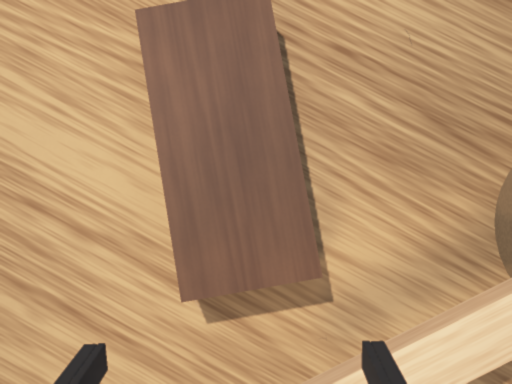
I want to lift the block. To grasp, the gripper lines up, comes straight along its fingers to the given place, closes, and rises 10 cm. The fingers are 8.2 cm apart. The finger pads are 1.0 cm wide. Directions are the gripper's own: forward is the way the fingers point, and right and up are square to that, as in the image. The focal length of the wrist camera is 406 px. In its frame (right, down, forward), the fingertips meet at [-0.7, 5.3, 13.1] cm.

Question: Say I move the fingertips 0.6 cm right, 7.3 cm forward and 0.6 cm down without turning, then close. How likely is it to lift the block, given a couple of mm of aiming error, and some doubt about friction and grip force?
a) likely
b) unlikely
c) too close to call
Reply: c

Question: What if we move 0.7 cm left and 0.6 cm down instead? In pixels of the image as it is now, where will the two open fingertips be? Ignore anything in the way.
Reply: [86, 374] and [337, 371]

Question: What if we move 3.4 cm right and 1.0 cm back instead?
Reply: [209, 375] and [487, 372]

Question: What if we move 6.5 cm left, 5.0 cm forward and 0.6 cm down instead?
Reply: [6, 304] and [188, 302]

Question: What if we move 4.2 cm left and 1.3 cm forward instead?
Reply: [6, 334] and [234, 332]
